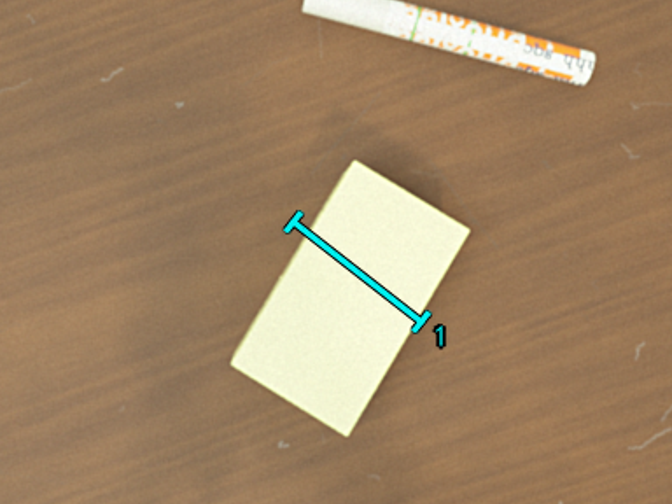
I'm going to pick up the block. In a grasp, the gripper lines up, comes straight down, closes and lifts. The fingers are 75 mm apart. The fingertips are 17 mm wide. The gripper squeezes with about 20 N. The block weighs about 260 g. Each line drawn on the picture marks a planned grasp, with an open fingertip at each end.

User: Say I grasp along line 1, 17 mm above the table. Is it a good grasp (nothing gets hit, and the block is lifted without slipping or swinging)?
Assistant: Yes.
